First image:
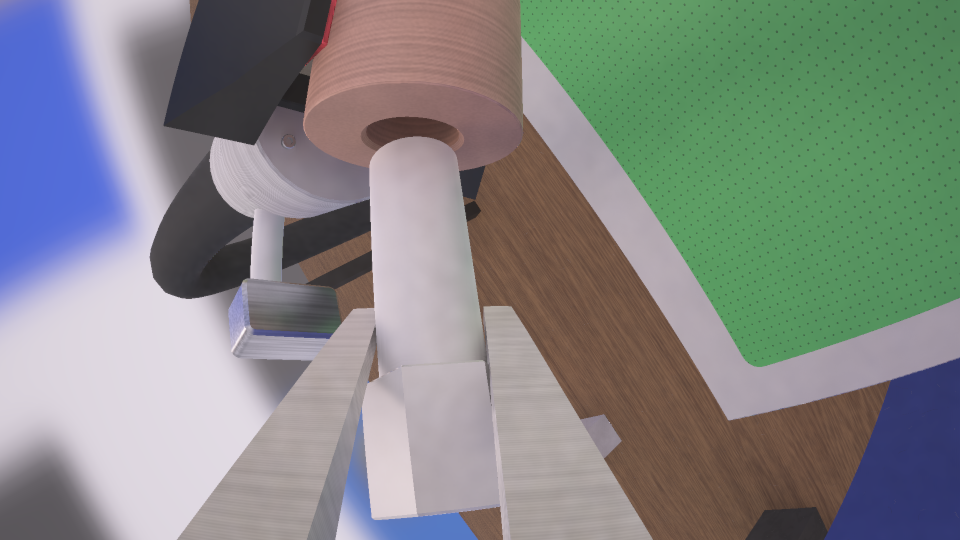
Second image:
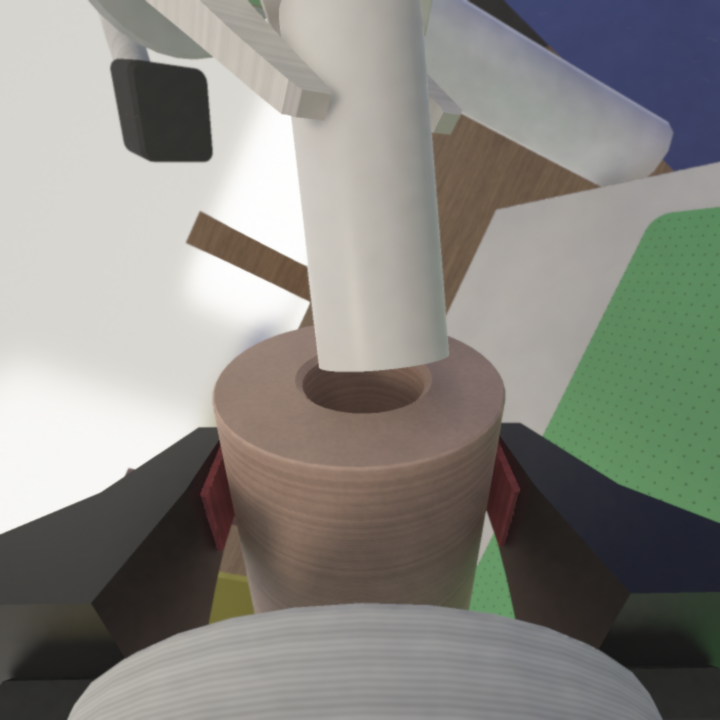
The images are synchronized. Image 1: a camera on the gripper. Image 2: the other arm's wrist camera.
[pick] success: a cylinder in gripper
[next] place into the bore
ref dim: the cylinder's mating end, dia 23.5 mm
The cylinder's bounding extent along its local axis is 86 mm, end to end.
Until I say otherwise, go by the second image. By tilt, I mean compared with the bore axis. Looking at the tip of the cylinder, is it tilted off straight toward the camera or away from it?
Toward
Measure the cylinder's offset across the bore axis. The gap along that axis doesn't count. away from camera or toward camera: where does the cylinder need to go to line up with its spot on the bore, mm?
away from camera, 4.0 mm
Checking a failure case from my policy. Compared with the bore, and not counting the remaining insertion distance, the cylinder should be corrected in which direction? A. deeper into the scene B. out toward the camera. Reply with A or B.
A
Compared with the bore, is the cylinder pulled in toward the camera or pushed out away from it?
Pulled in
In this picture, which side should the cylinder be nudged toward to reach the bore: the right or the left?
It should be nudged toward the left.
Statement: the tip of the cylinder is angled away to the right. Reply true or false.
true
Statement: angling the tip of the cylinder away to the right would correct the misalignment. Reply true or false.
false
